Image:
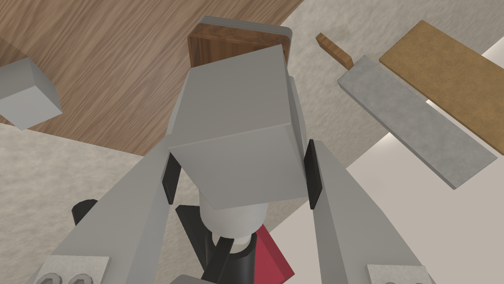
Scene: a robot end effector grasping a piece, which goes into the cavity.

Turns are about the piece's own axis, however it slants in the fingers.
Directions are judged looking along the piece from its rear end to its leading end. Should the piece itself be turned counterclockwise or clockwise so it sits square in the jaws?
clockwise
